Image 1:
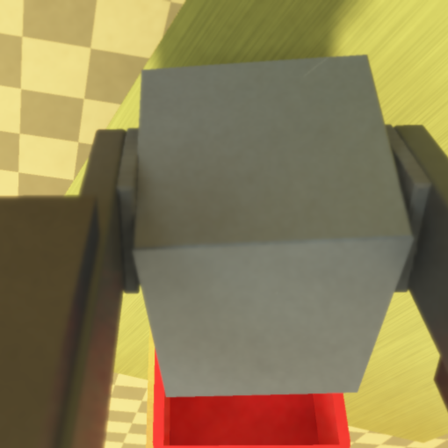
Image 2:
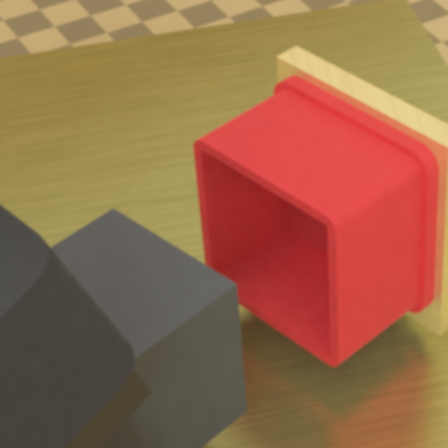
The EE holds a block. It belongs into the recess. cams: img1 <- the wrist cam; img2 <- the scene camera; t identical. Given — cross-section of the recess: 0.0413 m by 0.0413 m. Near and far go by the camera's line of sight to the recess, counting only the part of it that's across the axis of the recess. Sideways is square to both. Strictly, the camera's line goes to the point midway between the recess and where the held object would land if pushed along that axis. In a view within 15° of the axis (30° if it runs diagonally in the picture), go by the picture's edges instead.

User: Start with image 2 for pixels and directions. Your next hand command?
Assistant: Shift the block 0.9 mm toward the camera. Then guide it straight in.
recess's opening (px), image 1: (245, 365)
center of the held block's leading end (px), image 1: (254, 312)
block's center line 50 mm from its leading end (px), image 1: (260, 158)
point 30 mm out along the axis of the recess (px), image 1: (251, 305)
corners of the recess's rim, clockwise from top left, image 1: (165, 296), (318, 294), (339, 445), (163, 445)
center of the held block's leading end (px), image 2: (181, 309)
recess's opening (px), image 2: (266, 254)
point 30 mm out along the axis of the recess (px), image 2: (169, 319)
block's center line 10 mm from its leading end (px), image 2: (148, 333)
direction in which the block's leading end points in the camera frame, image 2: [0.64, -0.48, 0.60]
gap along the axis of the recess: 25.7 mm
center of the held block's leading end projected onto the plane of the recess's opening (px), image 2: (263, 254)
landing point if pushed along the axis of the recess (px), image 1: (248, 363)
